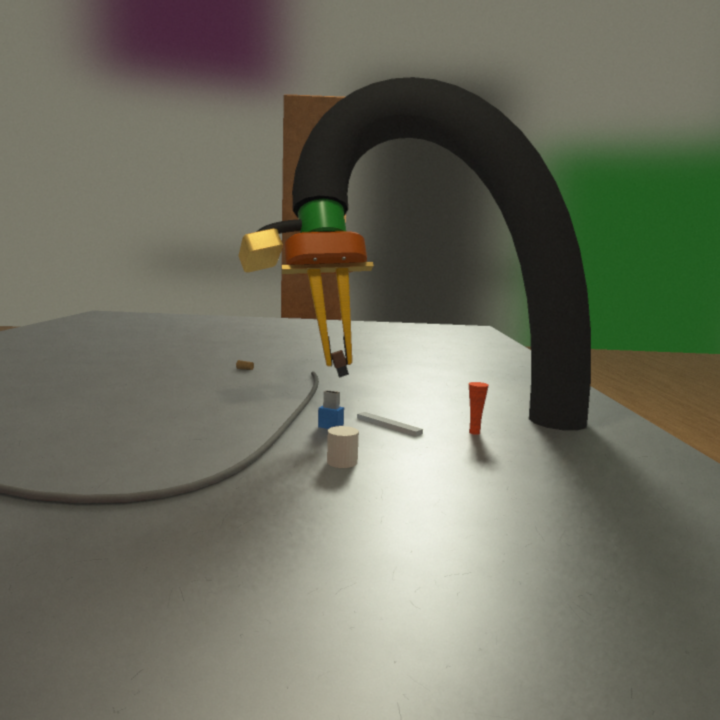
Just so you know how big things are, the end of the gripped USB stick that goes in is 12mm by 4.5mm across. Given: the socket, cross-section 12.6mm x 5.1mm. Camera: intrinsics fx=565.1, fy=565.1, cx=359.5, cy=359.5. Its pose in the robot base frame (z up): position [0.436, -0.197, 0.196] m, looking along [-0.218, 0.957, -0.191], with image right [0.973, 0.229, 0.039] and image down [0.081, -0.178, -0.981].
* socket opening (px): x=331, y=392
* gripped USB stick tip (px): x=343, y=375
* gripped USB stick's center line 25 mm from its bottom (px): x=337, y=355
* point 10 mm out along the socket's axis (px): x=332, y=383
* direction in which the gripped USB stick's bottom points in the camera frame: [0.27, 0.92, 0.28]
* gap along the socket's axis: 13.4 mm
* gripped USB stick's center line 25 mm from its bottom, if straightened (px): x=344, y=354
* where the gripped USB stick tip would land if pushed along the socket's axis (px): x=343, y=387
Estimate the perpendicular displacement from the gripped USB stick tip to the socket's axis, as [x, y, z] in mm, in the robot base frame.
[-6.3, -26.4, 0.0]
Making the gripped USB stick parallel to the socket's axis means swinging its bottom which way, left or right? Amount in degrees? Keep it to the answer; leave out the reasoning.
left, 18°
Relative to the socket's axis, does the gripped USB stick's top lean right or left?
left
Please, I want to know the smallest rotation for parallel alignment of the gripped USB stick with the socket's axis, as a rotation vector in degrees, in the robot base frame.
[-10, 16, 0]
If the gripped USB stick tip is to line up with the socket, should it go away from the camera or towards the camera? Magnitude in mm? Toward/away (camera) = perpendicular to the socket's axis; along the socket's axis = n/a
Unclear from this view: somewhere between 31.0 mm towards and 12.0 mm towards. A closer look or another angle would help.
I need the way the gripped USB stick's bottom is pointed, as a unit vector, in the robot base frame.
[0.28, 0.17, -0.95]
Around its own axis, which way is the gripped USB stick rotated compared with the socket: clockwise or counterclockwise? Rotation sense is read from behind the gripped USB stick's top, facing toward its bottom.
counterclockwise
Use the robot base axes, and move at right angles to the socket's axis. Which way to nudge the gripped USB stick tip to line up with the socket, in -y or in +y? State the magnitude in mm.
Unclear from this view: probably between 30.0 mm -y and 17.0 mm -y. I'd look again from closer, or from another side.
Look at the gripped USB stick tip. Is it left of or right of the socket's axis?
right
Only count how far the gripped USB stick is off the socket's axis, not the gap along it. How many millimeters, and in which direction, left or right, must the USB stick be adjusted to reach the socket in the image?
12.9 mm, left
